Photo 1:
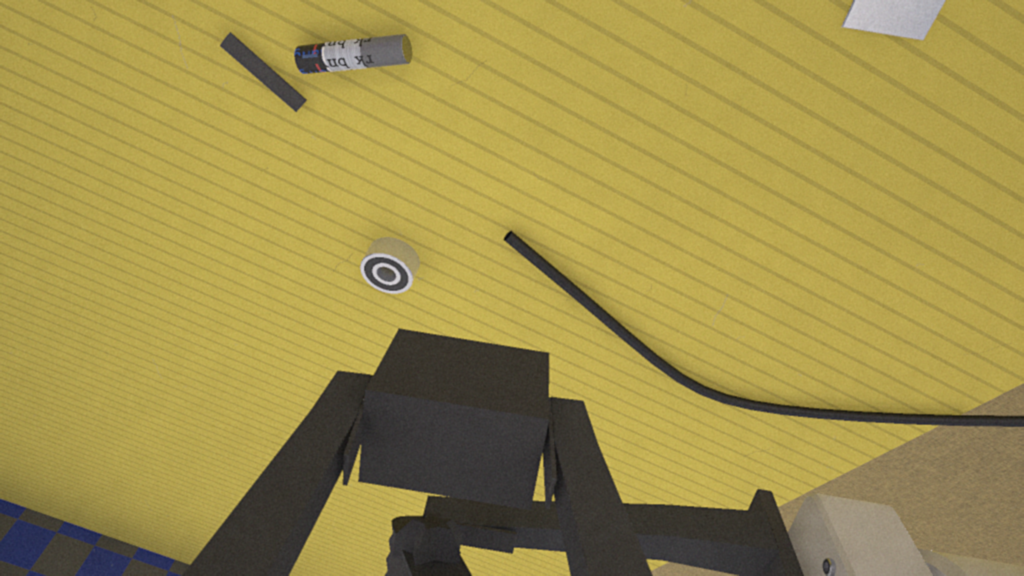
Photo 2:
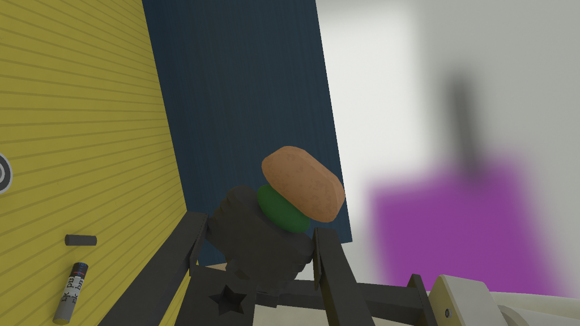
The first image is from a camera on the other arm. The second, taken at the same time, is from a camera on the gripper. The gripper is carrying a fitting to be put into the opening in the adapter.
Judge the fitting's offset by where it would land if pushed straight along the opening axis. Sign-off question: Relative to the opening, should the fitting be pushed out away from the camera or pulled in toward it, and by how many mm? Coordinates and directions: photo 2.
In toward the camera, 0.6 mm

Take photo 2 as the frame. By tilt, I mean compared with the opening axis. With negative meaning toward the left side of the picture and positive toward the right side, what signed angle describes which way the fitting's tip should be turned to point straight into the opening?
+19°

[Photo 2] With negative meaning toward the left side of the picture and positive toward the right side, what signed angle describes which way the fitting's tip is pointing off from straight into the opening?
-19°

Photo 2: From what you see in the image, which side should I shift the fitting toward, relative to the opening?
The right

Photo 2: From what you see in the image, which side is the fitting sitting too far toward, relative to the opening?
The left

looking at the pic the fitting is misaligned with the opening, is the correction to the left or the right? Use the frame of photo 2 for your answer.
to the right

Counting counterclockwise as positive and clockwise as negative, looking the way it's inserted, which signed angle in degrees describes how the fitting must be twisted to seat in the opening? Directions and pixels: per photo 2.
21°

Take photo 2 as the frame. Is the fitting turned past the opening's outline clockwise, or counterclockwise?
clockwise
